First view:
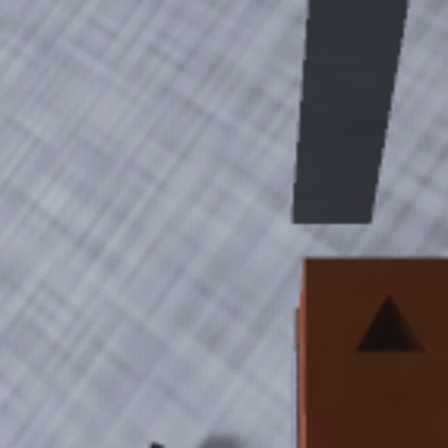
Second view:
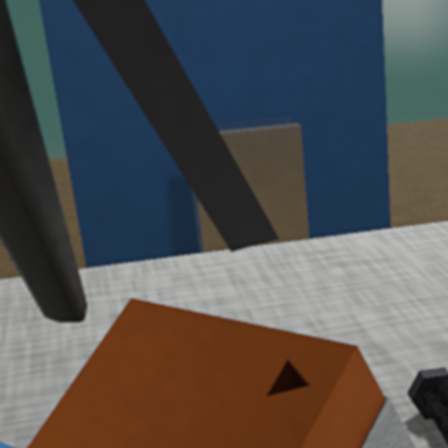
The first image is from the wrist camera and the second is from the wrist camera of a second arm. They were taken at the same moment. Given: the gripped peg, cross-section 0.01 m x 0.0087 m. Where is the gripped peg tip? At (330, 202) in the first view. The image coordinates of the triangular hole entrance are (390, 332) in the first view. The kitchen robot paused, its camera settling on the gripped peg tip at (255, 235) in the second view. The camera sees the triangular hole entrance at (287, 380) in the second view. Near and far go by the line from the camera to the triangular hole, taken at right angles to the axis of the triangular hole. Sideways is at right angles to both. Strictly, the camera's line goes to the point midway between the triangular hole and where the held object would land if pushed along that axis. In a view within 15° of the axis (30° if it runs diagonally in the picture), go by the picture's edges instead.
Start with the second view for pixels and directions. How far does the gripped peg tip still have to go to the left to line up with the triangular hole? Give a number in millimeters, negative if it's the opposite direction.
10.1

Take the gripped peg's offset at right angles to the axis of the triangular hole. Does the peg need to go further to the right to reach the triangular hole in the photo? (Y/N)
N

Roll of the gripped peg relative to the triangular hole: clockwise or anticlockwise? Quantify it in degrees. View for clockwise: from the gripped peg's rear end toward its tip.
0 degrees

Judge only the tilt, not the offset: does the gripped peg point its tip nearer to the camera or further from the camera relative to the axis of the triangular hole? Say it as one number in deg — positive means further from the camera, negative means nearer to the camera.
0

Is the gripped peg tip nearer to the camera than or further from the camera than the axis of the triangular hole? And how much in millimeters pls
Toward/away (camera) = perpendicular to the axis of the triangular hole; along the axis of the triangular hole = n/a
3.8 mm further
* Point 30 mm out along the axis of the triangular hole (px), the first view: (409, 242)
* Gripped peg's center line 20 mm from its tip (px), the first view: (340, 125)
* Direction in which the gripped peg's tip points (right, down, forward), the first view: [-0.05, 0.56, 0.83]
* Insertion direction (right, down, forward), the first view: [-0.05, 0.56, 0.83]
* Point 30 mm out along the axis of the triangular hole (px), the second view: (229, 292)
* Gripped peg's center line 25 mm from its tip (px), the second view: (197, 136)
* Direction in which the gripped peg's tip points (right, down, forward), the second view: [0.31, 0.57, 0.76]
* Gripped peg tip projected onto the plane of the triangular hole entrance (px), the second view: (320, 345)
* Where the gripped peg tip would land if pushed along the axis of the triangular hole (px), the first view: (317, 312)

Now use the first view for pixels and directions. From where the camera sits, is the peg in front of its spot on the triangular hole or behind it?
behind

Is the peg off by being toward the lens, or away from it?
Away from the lens, 0.9 mm.
